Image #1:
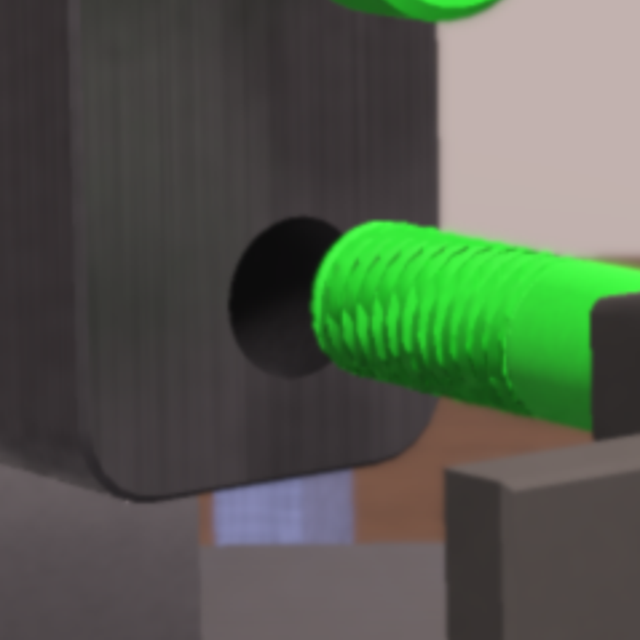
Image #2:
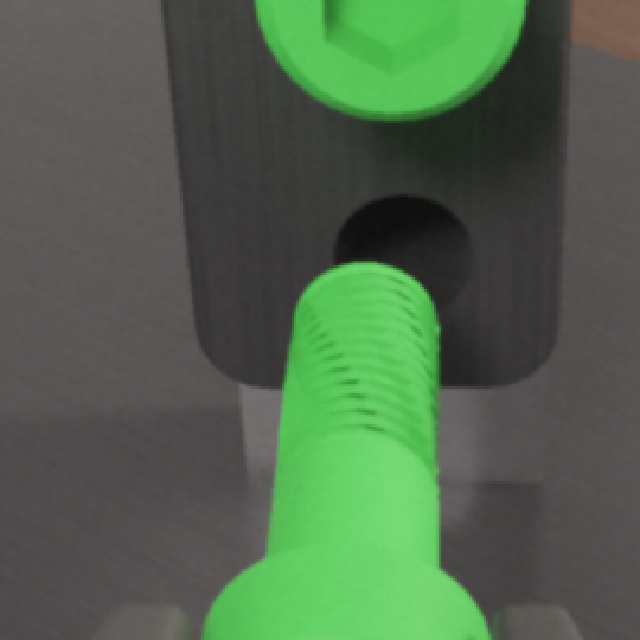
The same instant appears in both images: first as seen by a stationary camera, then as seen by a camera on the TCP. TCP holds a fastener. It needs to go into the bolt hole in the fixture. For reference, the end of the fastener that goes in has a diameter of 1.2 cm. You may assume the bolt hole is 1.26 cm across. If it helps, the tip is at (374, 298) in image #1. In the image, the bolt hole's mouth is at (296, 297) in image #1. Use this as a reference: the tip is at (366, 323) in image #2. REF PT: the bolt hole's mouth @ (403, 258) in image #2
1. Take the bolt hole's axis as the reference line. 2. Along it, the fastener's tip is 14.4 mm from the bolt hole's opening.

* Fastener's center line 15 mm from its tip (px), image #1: (495, 325)
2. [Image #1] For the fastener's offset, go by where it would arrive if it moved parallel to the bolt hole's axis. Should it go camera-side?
No.
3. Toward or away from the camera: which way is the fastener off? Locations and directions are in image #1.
Toward the camera
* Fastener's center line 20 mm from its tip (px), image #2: (357, 467)
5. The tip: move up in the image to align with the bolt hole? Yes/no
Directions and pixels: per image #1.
No
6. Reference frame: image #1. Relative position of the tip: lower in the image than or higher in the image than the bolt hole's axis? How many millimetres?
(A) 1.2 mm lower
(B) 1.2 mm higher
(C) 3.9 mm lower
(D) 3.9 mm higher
B
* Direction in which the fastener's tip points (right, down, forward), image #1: [-0.65, -0.09, 0.75]
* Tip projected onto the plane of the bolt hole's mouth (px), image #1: (265, 274)
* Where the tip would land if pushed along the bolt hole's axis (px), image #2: (371, 237)
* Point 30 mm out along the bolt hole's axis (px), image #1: (532, 350)
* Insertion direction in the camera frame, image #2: [-0.01, -0.62, 0.78]
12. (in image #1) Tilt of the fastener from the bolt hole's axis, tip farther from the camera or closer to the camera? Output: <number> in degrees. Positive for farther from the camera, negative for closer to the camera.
0
